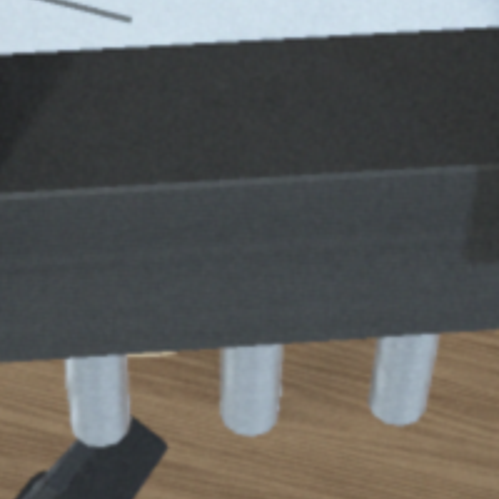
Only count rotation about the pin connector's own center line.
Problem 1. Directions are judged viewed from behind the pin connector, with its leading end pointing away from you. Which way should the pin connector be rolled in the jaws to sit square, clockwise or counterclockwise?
clockwise
